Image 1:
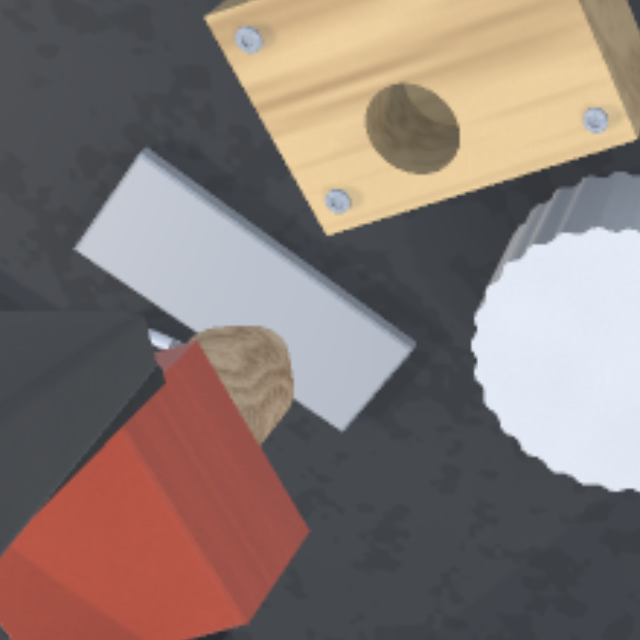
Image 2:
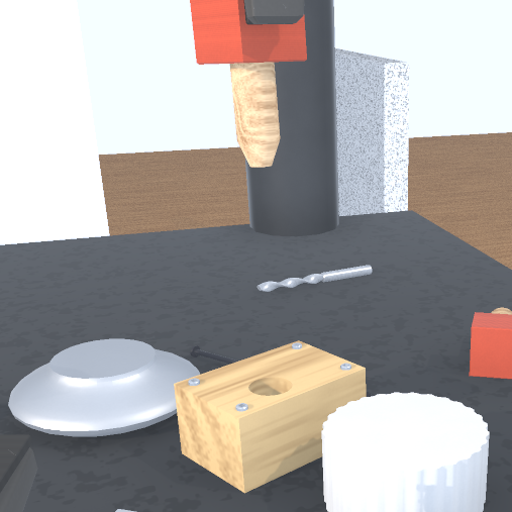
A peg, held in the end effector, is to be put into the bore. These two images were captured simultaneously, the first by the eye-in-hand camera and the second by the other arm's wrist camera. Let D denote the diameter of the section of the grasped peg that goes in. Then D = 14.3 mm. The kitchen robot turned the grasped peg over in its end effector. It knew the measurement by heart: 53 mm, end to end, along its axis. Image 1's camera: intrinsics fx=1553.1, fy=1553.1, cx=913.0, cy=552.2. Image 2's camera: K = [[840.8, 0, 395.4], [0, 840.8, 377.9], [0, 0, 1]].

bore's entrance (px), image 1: (412, 129)
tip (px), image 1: (261, 351)
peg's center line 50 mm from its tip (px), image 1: (90, 542)
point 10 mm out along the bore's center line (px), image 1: (397, 150)
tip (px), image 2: (260, 165)
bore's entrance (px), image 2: (270, 386)
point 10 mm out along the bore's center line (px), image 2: (269, 361)
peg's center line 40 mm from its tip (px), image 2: (249, 38)
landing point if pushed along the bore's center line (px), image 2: (274, 385)
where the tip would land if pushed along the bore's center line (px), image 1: (421, 132)

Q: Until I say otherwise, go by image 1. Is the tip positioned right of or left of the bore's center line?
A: right

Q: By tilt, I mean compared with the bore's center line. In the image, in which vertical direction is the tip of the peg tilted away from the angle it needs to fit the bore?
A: Down

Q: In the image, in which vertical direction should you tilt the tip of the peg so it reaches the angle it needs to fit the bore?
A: Up

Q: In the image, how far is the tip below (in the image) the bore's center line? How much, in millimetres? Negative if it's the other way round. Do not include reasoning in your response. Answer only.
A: 0.5

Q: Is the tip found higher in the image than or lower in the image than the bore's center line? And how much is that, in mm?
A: lower, 0.5 mm
